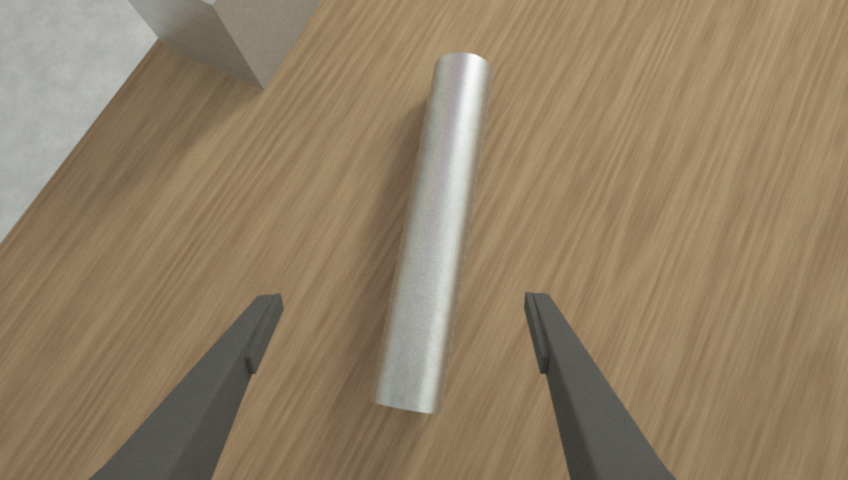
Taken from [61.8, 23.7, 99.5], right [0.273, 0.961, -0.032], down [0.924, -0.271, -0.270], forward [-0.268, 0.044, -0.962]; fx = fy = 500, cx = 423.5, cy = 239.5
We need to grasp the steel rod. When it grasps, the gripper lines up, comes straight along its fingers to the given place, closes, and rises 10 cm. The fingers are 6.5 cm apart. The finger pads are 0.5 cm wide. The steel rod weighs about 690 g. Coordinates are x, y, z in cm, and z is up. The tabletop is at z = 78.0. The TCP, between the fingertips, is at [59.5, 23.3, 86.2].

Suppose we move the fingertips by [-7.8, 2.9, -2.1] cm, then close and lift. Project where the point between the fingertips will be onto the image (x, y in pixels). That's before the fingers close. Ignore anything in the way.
[426, 75]

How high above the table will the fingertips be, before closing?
6.0 cm

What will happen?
The fingers miss it, and close on air.
